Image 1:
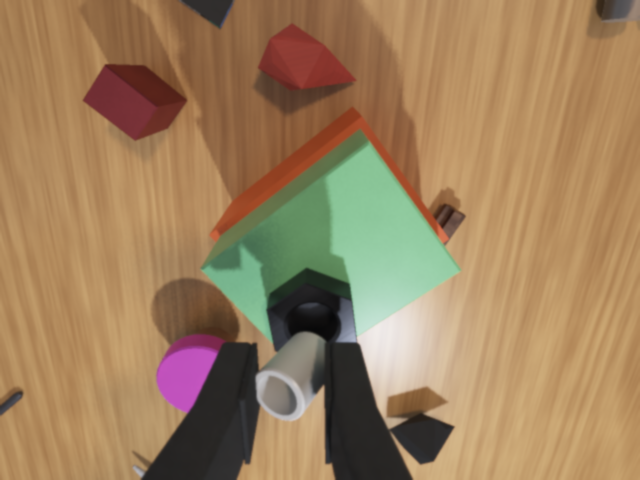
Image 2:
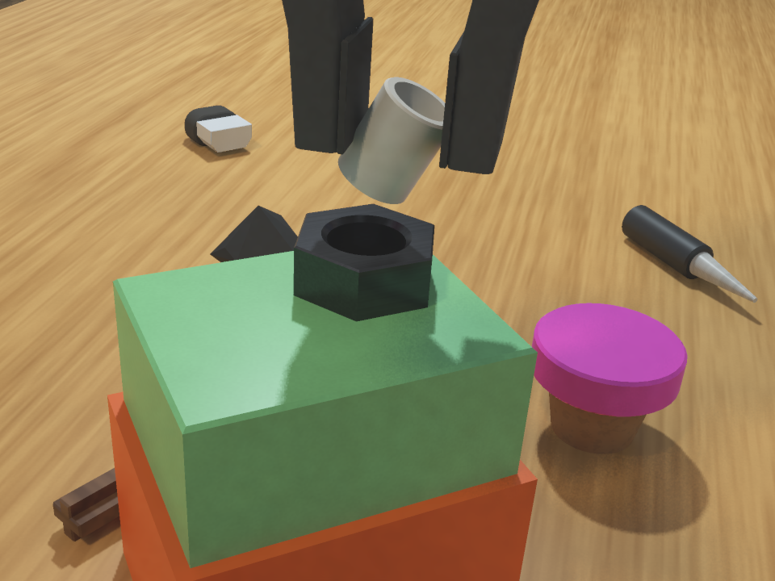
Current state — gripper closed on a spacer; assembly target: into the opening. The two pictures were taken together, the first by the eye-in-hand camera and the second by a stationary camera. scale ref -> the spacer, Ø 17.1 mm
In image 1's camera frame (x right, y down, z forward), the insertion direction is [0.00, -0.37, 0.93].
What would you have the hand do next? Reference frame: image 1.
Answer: Tilt the spacer's rear end 27 degrees to the right, pivoting on its leading end. Shift the spacer 2.7 mm nearer to the camera. Then guide it straight in.
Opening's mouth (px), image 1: [312, 327]
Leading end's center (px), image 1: [311, 355]
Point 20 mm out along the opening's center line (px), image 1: [311, 363]
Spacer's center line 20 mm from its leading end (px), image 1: [278, 394]
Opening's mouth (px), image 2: [366, 234]
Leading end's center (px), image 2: [372, 177]
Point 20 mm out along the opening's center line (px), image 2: [371, 149]
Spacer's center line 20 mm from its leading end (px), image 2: [419, 104]
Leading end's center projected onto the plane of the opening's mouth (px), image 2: [369, 229]
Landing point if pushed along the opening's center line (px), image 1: [312, 333]
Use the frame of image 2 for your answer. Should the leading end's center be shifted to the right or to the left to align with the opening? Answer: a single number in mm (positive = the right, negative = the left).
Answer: -0.6
